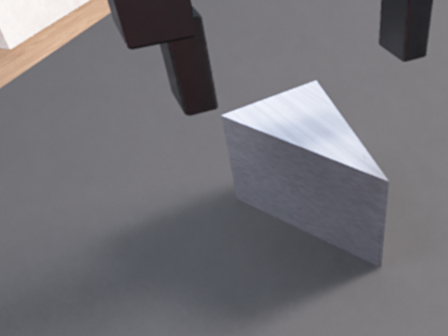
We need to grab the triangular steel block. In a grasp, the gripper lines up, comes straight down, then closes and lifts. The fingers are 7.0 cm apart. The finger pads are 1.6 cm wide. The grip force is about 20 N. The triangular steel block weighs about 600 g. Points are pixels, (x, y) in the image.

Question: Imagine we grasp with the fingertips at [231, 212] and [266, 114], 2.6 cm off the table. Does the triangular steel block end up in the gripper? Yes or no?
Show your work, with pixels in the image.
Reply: Way in: clear.
The fingers overlap it by 1.8 cm from their tips.
They meet a corner or a slope.
That's too steep for friction to hold.
Answer: No
